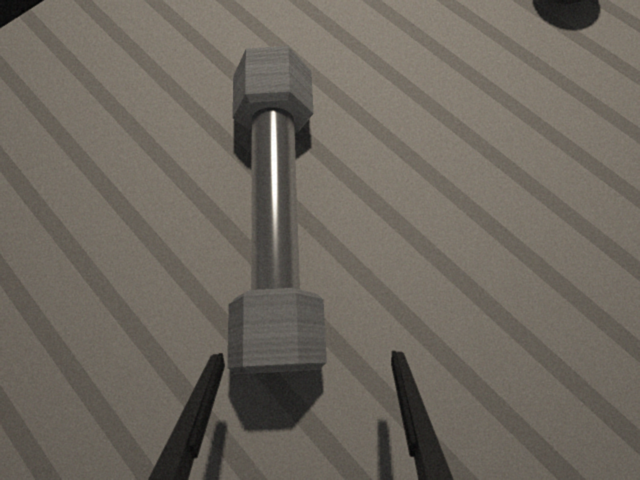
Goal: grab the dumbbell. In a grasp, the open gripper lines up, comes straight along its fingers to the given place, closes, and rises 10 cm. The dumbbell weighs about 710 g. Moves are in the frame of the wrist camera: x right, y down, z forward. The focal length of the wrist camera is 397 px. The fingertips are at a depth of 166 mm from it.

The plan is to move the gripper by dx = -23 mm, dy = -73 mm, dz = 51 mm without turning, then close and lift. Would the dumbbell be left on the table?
No

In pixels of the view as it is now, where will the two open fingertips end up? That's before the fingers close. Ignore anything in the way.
(204, 198) and (331, 195)

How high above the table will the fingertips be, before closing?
15 mm

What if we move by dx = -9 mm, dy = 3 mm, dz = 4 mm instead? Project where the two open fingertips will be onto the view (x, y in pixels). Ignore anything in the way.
(204, 363) and (367, 361)

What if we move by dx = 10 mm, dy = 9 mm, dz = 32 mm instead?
(259, 358) and (399, 356)

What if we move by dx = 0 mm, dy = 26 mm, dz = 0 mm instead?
(224, 421) and (391, 419)

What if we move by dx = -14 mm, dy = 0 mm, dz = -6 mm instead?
(186, 363) and (359, 361)

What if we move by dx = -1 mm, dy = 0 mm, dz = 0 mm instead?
(221, 359) and (388, 356)

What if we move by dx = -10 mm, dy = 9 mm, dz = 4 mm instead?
(203, 376) and (365, 374)
